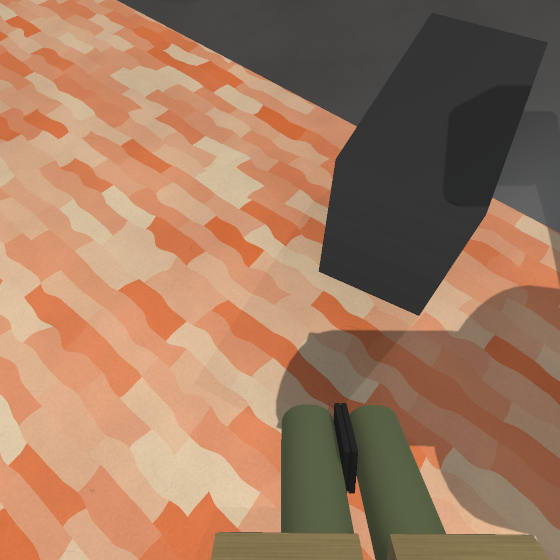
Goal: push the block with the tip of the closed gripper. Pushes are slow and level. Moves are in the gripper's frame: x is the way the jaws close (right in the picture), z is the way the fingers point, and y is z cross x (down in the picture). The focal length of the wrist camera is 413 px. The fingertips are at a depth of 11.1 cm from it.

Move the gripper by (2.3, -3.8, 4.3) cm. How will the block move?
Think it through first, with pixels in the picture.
The push goes from (339, 421) to (396, 248).
In the picture, it goes mostly up.
The center of mass is at (425, 164). Projected to the push's height, it's at (421, 174).
The push's line passes through the center of mass.
Pushing up, through the center of mass, slides it with almost no turn.
Answer: It slides along with almost no turn.
